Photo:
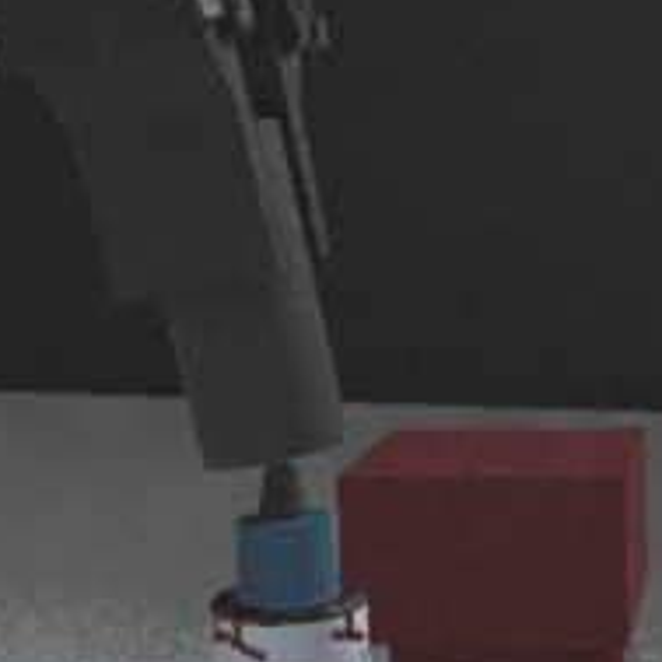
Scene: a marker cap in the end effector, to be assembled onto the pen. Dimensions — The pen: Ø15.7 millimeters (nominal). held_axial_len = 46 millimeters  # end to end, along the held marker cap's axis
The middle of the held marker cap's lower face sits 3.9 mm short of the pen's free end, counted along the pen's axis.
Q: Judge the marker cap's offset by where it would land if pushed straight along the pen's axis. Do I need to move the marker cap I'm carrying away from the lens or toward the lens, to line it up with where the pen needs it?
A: I need to move it away from the lens.
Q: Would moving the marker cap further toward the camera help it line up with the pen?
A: No
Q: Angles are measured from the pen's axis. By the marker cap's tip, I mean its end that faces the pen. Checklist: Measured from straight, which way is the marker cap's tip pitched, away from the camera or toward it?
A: The tip is pitched 3° toward the camera.
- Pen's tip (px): (280, 463)
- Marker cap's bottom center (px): (276, 452)
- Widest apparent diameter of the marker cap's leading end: 148 px
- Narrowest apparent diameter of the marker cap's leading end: 19 px
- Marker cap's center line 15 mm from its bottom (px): (252, 350)
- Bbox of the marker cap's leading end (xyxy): [204, 434, 348, 472]
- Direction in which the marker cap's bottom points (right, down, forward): [0.20, 0.96, 0.17]
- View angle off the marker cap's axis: 83 degrees
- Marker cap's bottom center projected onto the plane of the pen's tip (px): (277, 479)
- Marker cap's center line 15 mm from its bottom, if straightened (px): (270, 348)
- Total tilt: 10 degrees
